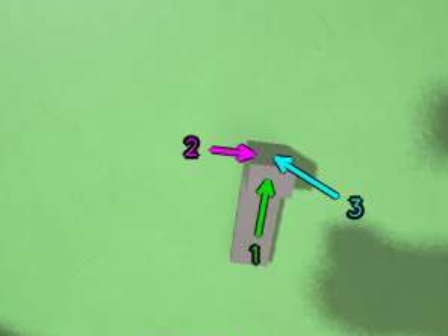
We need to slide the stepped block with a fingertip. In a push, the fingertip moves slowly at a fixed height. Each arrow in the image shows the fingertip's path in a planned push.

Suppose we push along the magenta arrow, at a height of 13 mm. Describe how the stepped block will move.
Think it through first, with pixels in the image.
The push goes from (212, 149) to (252, 154).
In the image, it goes mostly right.
The center of mass is at (261, 193).
The push's line passes above the center of mass.
Pushing right, above the center of mass, turns it clockwise.
Answer: It slides, and turns clockwise by about 25° (seen from above).
